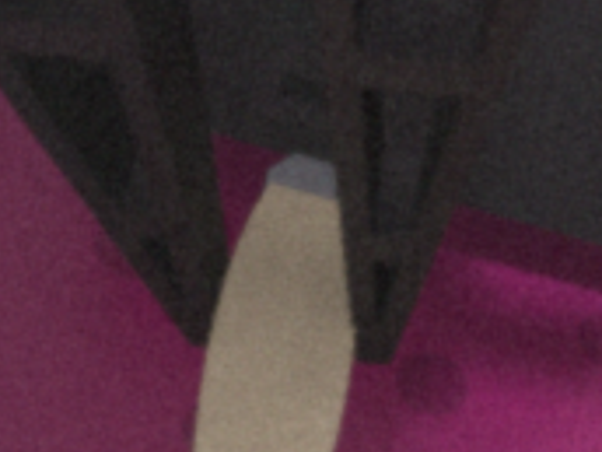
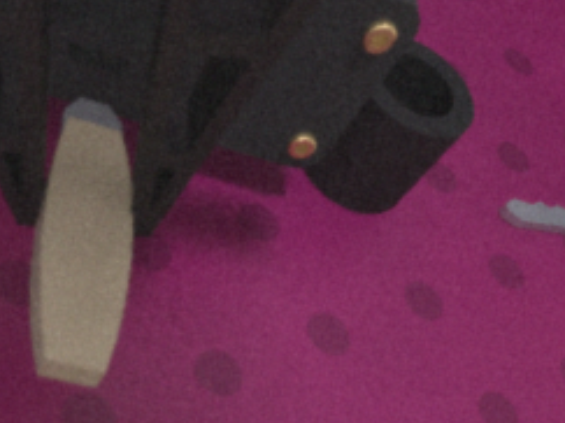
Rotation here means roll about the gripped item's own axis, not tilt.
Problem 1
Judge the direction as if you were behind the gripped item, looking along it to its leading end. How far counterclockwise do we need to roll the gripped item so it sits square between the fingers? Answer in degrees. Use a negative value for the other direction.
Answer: 13
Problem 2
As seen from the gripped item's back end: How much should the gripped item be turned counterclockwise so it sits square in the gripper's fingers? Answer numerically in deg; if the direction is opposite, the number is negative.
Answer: 13
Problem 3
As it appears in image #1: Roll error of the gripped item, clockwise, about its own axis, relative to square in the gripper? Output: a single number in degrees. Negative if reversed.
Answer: 13
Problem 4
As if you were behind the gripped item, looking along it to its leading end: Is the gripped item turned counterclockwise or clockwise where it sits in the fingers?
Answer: Clockwise
